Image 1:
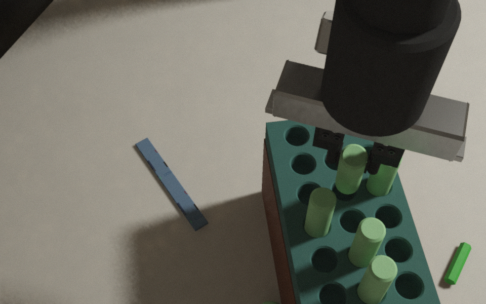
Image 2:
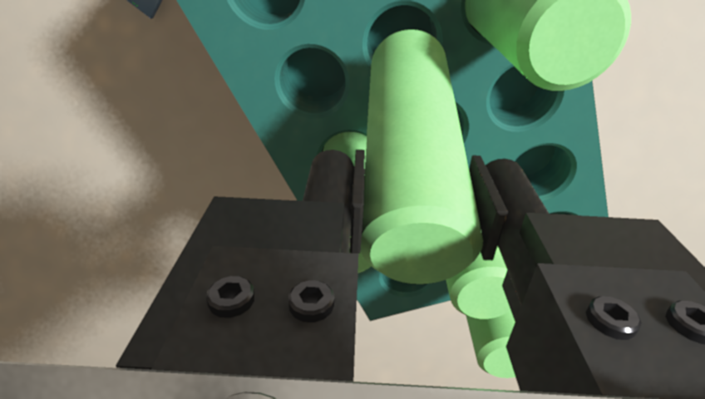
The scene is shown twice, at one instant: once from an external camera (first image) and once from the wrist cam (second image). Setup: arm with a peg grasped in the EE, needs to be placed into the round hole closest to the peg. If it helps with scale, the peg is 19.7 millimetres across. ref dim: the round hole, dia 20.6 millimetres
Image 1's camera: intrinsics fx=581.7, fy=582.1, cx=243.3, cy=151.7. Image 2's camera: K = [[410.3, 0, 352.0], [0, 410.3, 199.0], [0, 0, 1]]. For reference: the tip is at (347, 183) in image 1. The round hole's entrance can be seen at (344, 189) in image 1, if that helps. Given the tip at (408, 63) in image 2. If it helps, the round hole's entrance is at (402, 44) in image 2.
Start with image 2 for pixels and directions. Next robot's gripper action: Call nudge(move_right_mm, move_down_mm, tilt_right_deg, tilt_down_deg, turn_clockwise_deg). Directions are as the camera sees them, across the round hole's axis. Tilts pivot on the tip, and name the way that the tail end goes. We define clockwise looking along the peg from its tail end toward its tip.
nudge(-0.8, -1.9, 1, -12, 0)
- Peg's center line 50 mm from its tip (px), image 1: (352, 162)
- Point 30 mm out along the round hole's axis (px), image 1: (349, 170)
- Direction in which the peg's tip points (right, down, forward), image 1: [0.09, 0.36, 0.93]
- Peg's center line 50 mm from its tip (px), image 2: (416, 196)
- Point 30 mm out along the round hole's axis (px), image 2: (410, 75)
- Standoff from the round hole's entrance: 13.5 mm
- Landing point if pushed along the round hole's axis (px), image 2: (404, 51)
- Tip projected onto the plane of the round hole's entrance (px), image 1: (344, 191)
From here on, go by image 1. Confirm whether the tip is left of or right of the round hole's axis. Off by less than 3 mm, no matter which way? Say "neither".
neither
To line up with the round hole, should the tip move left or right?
Left
